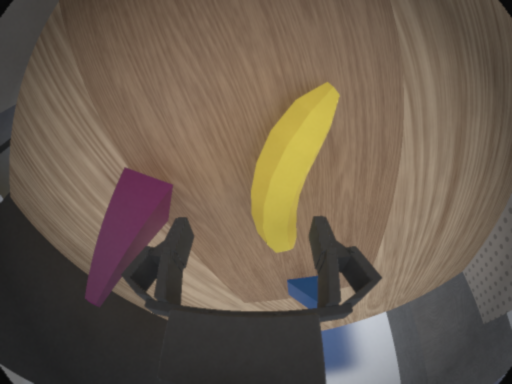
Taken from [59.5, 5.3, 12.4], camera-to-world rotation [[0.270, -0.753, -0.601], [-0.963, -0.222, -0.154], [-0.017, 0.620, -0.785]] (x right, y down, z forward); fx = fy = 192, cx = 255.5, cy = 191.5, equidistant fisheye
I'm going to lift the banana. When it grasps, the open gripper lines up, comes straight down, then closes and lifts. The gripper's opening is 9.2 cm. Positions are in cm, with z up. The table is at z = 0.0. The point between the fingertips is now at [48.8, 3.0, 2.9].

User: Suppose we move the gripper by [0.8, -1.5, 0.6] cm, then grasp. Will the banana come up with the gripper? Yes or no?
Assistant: No

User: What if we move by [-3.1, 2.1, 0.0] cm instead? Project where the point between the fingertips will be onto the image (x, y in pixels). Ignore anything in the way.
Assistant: [216, 245]

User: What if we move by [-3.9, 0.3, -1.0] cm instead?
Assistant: [236, 245]

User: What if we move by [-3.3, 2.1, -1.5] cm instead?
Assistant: [219, 233]

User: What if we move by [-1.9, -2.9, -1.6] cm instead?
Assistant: [275, 233]
